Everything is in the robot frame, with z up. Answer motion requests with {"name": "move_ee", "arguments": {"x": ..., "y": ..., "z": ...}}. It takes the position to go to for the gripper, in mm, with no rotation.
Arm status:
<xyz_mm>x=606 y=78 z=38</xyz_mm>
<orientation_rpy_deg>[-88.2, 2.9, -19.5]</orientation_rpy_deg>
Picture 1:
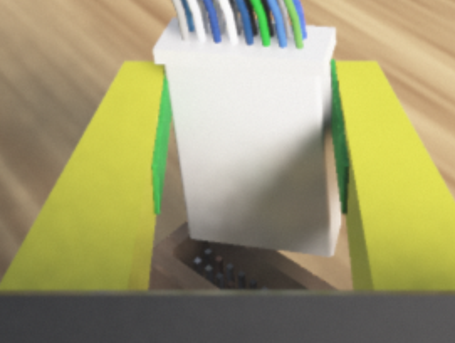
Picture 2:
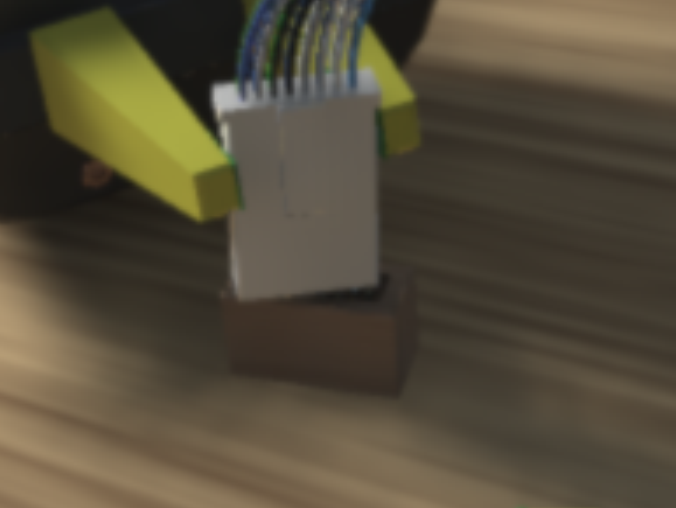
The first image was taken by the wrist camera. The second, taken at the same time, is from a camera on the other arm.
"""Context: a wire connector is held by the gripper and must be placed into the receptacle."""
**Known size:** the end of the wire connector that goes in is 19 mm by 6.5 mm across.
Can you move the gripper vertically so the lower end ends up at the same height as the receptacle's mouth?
{"name": "move_ee", "arguments": {"x": 606, "y": 78, "z": 35}}
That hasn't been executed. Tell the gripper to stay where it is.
{"name": "move_ee", "arguments": {"x": 606, "y": 78, "z": 38}}
